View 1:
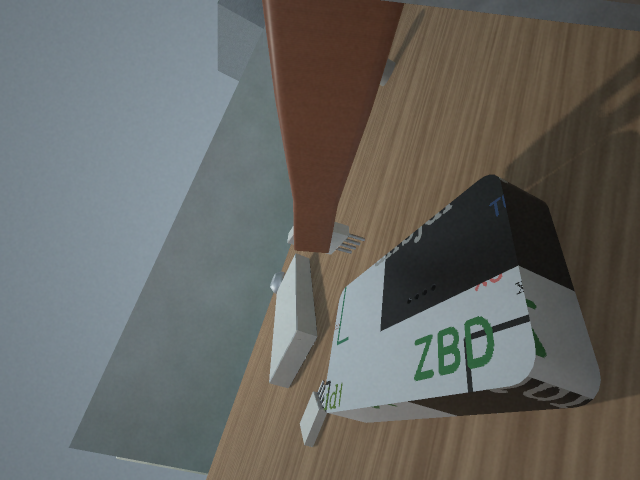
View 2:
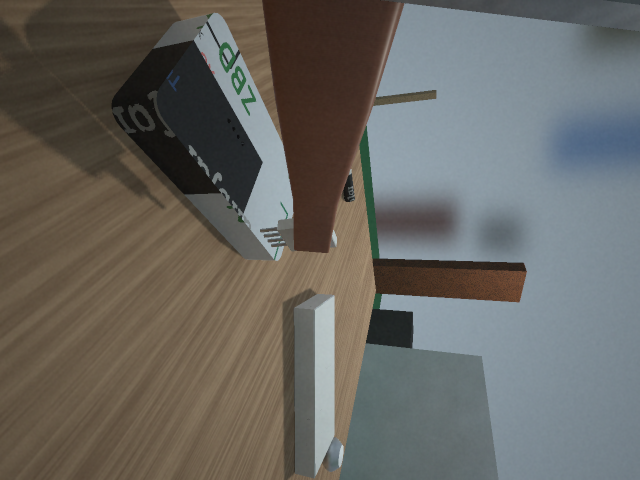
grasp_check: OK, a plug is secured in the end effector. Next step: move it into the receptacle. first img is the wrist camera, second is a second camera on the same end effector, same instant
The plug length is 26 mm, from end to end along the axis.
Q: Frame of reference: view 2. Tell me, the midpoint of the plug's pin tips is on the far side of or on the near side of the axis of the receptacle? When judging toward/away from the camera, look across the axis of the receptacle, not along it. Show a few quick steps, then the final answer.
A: View 2: tip at [266, 238], receptacle at [236, 132]
View 1: tip at [357, 246], receptacle at [420, 294]
Let g be the gap along the axis, d the offset away from view 2's camera, and s the offset downward in view 2
s ≈ 39.4 mm
In view 2 it looks 4.0 mm out along the axis: 0.85 g + 0.52 d - 0.1 s = 4.0
In view 1 it looks -8.6 mm across the axis (down is positive): 0.97 d - 0.24 s = -8.6
Solving: g = 8.8 mm, d = 0.9 mm
Final answer: Far side
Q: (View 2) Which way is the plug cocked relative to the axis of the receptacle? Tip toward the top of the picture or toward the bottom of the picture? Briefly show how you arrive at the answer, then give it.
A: Tip at [266, 238]
10 mm back along its center line: [290, 235]
If it were straight, that would be at [290, 238]
The difference has a component of 2.6 px toward the top of the picture
At about 2.63 px/mm, that's 2.6 / 2.63 = 1.0 mm
Its rear end leans asin(1.0 / 10) = 6° that way, so its tip points toward the bottom of the picture
Final answer: Down
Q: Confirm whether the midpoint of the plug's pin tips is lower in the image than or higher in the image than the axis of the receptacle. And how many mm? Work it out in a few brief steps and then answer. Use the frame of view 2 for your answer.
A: Tip at [266, 238], receptacle at [236, 132]
Gap along the axis ≈ 8.5 mm
Pushed straight in, it lands at [246, 238]
Its miss has a component of 105.7 px toward the bottom of the picture
Scale that way ≈ 2.68 px/mm
Offset = 105.7 / 2.68 = 39.4 mm
Final answer: 39.4 mm lower
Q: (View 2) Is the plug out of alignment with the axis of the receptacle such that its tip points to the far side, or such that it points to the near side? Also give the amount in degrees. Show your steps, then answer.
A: If it were straight, the plug would be seen about 62° from end-on
It's seen about 66° from end-on
Its rear end leans 66 - 62 = 4° to the far side, so its tip points to the near side
Final answer: 4 degrees to the near side
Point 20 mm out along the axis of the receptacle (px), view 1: [357, 269]
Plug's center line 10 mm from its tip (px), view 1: [334, 239]
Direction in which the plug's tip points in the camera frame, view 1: [0.91, 0.26, 0.32]
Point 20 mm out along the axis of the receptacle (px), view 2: [285, 127]
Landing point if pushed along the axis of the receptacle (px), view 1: [376, 253]
